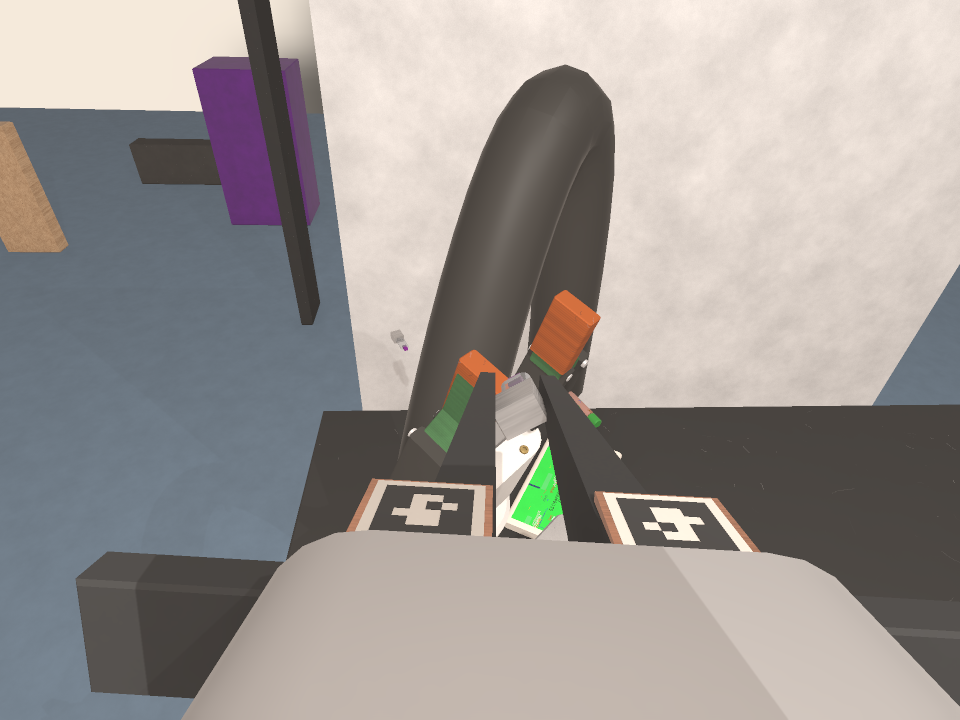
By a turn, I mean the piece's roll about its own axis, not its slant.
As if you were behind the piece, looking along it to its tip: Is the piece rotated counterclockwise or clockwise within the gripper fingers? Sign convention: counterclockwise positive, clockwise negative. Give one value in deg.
32
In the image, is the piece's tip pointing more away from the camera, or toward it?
Away
